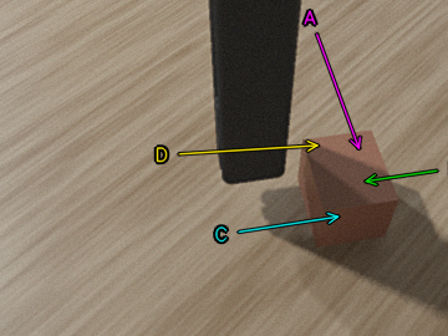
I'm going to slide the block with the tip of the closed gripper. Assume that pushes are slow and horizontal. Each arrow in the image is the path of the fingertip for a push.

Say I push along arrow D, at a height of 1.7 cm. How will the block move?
It slides, and turns clockwise by about 35° (seen from above).
